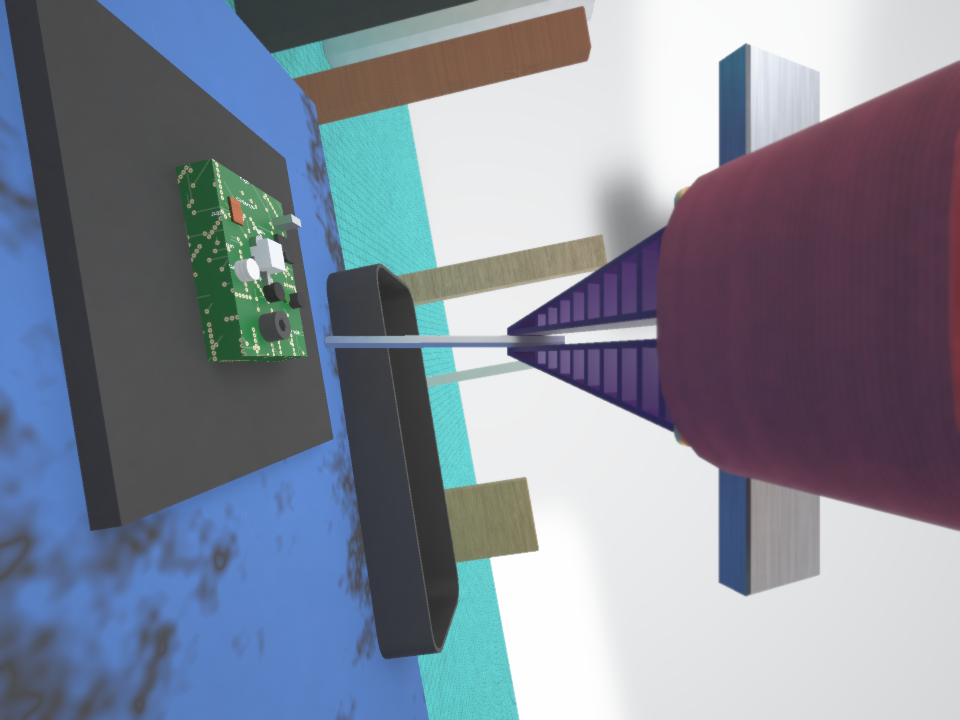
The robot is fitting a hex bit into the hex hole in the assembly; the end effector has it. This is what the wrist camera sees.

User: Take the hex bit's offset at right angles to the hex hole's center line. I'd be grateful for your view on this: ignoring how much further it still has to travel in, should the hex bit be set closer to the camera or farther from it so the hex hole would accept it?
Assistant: farther
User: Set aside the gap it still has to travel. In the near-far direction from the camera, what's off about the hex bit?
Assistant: It's too near the camera.
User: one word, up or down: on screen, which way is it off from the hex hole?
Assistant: down
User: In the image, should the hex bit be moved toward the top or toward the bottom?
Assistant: Top
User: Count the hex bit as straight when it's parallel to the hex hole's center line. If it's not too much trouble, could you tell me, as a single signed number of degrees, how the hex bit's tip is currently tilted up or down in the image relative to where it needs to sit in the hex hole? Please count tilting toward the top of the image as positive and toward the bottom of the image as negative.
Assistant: +10°
